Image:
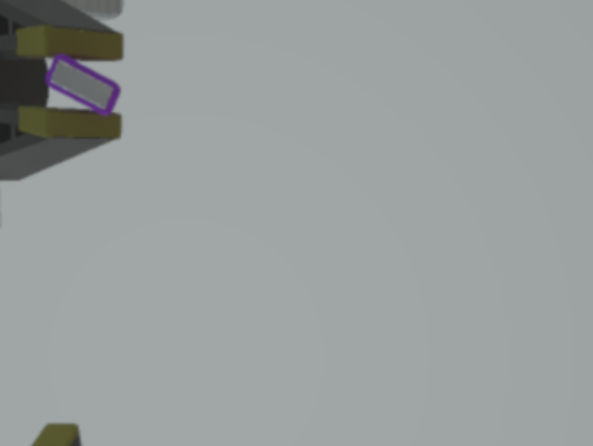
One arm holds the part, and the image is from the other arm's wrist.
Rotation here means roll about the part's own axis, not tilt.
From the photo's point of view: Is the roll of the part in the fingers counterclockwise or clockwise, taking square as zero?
Clockwise
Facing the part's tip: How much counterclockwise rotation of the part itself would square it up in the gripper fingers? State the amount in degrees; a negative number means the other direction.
23
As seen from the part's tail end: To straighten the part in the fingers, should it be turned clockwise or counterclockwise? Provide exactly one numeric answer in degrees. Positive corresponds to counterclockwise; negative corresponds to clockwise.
-23
